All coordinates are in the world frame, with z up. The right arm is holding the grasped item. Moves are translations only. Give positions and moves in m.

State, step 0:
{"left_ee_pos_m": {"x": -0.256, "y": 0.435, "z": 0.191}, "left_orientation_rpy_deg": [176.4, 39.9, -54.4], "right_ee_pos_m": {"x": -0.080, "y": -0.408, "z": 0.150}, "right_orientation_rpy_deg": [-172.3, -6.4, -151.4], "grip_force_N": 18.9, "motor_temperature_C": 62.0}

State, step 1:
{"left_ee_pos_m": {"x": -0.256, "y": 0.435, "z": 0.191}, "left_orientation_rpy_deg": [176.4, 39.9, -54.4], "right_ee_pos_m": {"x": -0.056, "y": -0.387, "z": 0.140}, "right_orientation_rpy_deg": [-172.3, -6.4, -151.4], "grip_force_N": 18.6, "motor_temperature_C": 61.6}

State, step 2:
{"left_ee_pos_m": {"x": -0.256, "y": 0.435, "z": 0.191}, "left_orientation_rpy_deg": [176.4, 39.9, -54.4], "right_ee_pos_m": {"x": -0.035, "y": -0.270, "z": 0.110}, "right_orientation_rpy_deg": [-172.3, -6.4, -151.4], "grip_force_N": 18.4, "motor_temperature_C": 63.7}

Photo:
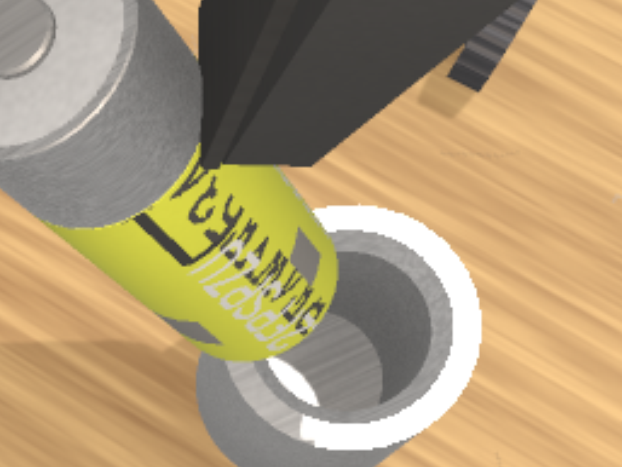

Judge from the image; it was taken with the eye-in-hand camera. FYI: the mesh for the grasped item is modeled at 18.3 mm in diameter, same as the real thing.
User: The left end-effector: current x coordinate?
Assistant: -0.256
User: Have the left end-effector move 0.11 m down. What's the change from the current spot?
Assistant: {"x": 0.000, "y": 0.000, "z": -0.110}
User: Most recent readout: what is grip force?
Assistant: 18.4 N
